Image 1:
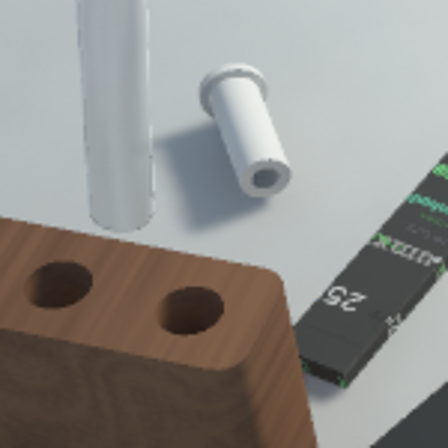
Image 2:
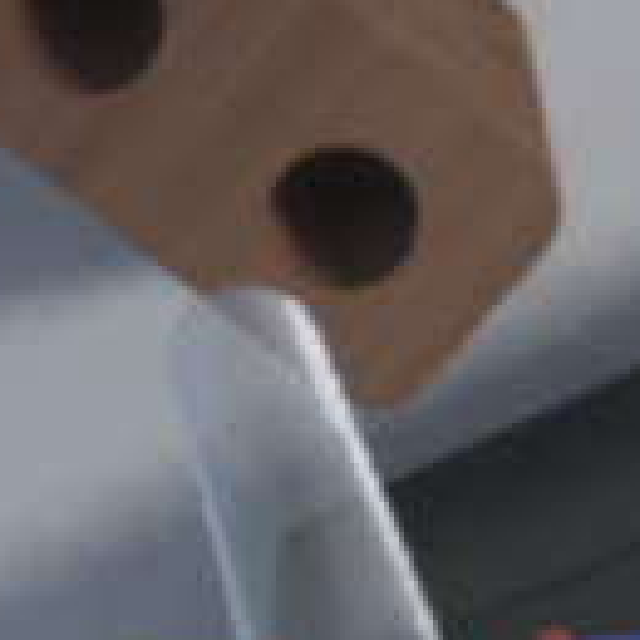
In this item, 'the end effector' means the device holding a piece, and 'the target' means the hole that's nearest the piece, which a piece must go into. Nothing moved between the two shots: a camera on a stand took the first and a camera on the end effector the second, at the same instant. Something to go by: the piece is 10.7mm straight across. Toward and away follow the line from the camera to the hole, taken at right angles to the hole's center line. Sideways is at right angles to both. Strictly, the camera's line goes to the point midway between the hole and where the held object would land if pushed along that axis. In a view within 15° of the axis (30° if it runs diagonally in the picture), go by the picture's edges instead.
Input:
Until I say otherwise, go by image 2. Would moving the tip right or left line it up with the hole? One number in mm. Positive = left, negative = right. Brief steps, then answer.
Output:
Tip at [243, 354], hole at [342, 218]
Gap along the axis ≈ 27.9 mm
Pushed straight in, it lands at [254, 223]
Its miss has a component of 87.4 px left
Scale that way ≈ 12.79 px/mm
Offset = 87.4 / 12.79 = 6.8 mm
Answer: -6.8
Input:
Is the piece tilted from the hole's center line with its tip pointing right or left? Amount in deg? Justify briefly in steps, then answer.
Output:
Tip at [243, 354]
30 mm back along its center line: [303, 537]
If it were straight, that would be at [227, 535]
The difference has a component of 75.3 px right
At about 16.51 px/mm, that's 75.3 / 16.51 = 4.6 mm
Its tail end leans asin(4.6 / 30) = 9° that way, so its tip points left
Answer: 9 degrees left
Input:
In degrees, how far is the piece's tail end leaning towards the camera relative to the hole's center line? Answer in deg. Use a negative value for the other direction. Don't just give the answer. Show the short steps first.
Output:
If it were straight, the piece would be seen about 22° from end-on
It's seen about 23° from end-on
Its tail end leans 23 - 22 = 1° farther from the camera, so its tip points closer to the camera
Answer: -1
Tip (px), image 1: [122, 213]
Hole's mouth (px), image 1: [189, 310]
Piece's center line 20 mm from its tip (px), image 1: [117, 124]
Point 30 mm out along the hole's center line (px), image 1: [159, 191]
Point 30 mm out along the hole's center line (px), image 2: [341, 359]
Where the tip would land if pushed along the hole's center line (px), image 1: [152, 323]
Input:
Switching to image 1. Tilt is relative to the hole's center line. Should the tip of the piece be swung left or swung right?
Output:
It should be swung right.
